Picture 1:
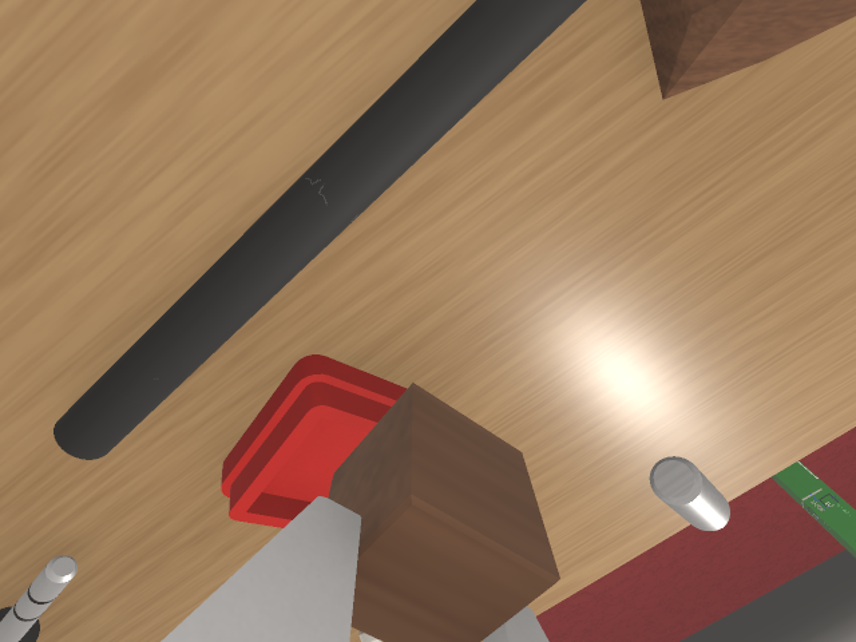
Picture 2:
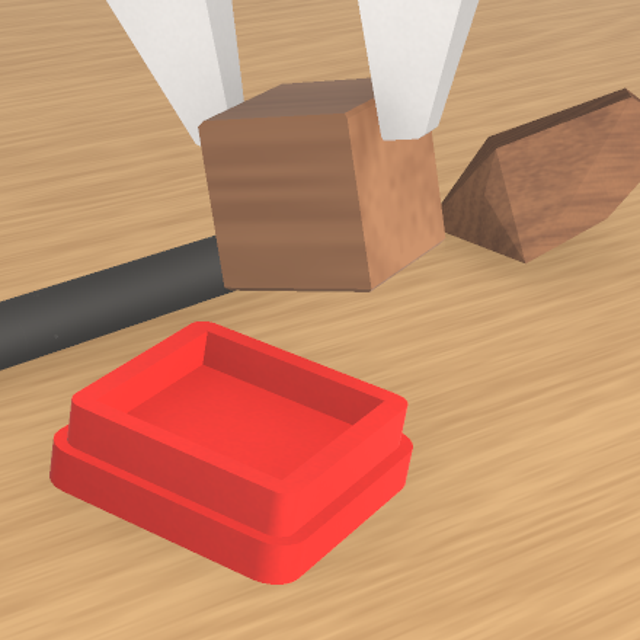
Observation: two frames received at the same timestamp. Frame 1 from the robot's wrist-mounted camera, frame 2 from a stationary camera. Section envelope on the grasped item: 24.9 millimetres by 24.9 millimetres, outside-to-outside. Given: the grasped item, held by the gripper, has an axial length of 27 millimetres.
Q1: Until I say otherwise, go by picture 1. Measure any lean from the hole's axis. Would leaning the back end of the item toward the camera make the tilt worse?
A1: Yes

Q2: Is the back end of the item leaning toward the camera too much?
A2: Yes

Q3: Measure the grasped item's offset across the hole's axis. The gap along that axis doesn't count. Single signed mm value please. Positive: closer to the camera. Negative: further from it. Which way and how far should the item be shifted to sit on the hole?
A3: -17.7

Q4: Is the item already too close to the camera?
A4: Yes

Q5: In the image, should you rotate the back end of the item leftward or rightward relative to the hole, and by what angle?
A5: Rightward, 14°

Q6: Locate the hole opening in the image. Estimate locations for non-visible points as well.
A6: [343, 482]

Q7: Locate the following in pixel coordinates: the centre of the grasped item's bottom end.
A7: [426, 460]

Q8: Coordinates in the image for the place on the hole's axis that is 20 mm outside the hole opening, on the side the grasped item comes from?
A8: [358, 568]

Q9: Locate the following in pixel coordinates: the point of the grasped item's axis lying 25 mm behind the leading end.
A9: [429, 585]

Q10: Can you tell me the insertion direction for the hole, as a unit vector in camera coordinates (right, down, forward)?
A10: [-0.27, -0.56, 0.79]

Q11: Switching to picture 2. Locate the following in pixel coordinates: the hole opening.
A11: [242, 400]

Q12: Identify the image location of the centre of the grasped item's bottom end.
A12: [336, 267]

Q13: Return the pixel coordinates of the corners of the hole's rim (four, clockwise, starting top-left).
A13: [95, 400], [207, 331], [384, 400], [281, 480]

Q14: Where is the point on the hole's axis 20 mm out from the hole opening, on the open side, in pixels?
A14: [261, 278]

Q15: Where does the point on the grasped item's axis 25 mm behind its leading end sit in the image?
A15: [312, 107]

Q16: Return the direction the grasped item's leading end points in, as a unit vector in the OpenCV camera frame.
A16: [0.19, 0.94, 0.28]

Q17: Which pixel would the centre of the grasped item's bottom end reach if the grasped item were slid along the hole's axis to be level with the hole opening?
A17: [322, 345]

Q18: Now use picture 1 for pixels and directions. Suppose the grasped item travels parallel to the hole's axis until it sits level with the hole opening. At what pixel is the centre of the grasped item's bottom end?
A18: [408, 408]
